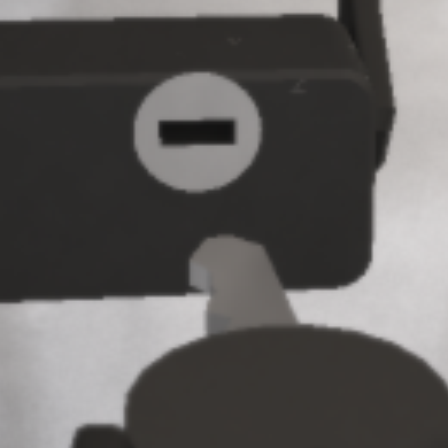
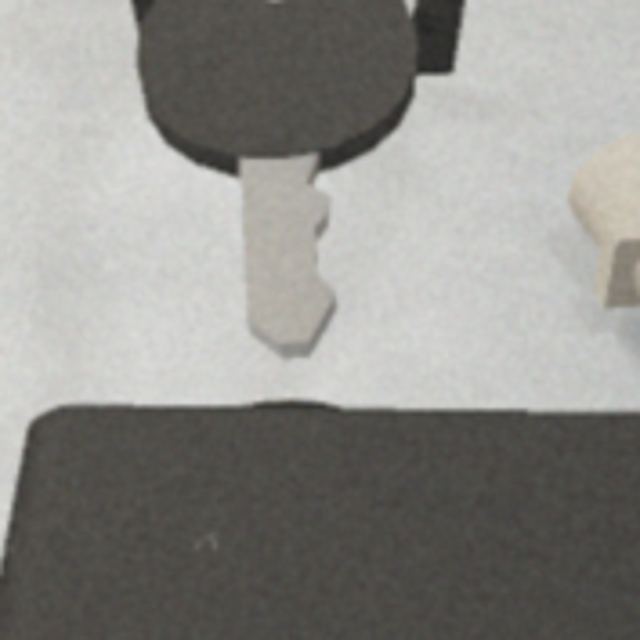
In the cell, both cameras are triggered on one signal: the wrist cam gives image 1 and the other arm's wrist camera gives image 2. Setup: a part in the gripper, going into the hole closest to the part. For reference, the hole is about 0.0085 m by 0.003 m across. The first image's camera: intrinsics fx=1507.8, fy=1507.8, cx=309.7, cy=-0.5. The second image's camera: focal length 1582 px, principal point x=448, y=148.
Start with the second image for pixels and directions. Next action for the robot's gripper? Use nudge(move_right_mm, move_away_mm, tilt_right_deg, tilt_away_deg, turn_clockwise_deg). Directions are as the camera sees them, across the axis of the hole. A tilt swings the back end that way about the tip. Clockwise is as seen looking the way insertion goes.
nudge(0.7, -7.9, 7, -1, 0)
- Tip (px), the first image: x=218, y=248
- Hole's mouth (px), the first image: x=197, y=132
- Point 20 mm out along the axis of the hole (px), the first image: x=207, y=208
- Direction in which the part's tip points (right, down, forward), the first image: [-0.24, -0.29, 0.93]
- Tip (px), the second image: x=295, y=350
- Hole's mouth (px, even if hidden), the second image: x=296, y=443
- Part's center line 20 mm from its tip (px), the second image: x=284, y=168
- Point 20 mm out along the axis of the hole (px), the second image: x=313, y=232
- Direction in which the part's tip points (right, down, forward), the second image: [0.11, 0.78, -0.62]
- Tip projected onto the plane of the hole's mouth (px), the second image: x=284, y=488
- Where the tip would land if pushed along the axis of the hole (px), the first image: x=211, y=196
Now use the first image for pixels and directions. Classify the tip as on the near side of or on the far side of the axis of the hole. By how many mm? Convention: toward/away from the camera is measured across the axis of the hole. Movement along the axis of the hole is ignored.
8 mm to the far side
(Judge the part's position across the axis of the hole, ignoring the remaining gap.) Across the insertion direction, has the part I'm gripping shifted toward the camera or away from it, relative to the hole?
It has shifted away from the camera.
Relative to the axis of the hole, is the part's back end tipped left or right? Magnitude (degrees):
6.8° right
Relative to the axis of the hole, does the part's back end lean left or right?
Right
